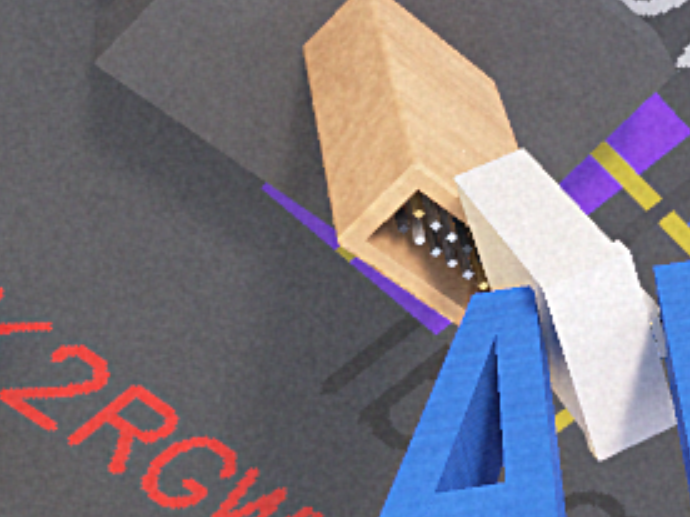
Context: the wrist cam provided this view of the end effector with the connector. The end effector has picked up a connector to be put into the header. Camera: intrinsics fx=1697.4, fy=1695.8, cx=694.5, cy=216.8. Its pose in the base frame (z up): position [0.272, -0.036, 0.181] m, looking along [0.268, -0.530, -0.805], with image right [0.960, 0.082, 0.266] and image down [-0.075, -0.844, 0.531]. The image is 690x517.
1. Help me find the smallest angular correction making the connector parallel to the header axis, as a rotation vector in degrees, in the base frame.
[8, -9, 0]
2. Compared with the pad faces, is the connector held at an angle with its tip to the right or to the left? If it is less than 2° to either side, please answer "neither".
Left
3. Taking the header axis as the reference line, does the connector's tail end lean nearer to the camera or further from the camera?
Nearer
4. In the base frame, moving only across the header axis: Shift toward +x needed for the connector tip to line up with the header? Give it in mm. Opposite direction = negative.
-4.4
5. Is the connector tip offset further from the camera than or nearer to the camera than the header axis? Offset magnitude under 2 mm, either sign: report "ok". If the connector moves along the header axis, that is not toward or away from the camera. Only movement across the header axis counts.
Nearer
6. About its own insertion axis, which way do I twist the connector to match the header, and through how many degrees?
Counterclockwise, through 31 degrees.
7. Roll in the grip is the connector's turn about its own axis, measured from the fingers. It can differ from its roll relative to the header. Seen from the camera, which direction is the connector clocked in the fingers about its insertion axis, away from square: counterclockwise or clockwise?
counterclockwise
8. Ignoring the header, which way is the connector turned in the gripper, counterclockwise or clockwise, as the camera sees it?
It's turned counterclockwise in the gripper.
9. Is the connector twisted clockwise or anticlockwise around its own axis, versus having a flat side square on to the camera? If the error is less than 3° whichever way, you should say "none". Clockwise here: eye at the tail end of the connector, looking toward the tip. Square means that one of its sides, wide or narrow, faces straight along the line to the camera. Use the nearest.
Clockwise
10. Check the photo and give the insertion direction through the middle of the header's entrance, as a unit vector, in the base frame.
[0.00, 0.00, -1.00]
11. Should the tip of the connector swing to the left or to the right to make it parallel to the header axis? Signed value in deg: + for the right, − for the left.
11
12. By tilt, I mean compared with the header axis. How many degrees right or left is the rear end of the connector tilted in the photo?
11° right.
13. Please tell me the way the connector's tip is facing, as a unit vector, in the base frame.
[-0.15, -0.14, -0.98]
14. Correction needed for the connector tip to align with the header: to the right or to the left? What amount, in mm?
Left, 5.4 mm
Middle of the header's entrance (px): [454, 259]
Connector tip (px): [511, 234]
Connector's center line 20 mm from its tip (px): [596, 338]
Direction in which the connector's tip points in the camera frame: [-0.42, -0.39, 0.82]
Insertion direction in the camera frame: [-0.27, -0.53, 0.80]
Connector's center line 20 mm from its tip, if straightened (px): [557, 373]
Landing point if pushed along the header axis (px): [504, 214]
